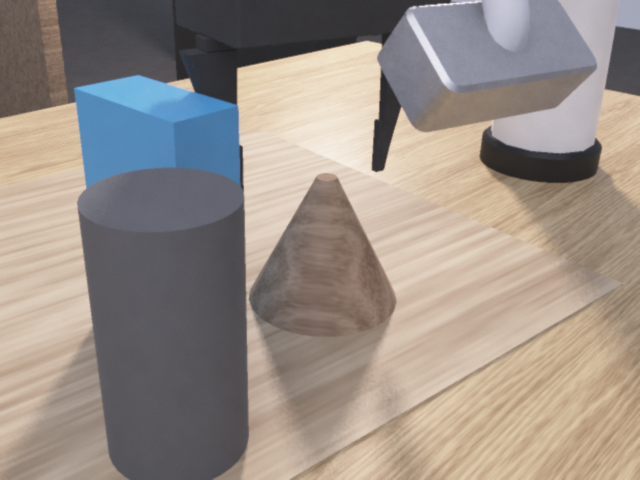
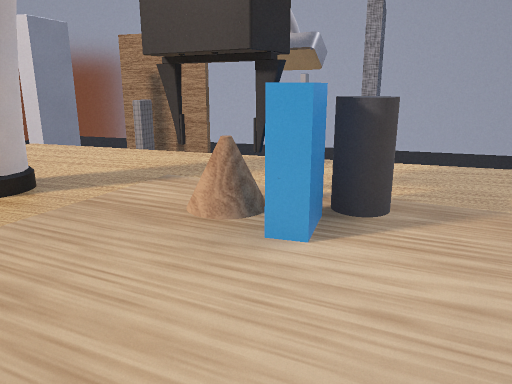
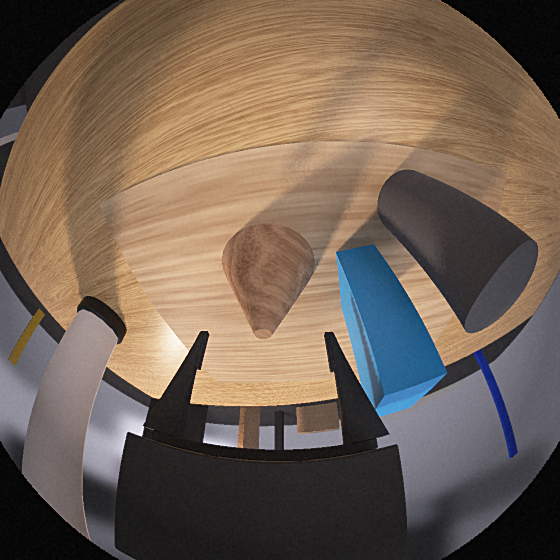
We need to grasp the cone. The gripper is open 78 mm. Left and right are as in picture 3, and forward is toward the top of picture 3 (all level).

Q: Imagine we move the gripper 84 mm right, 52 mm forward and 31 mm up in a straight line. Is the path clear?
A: No.
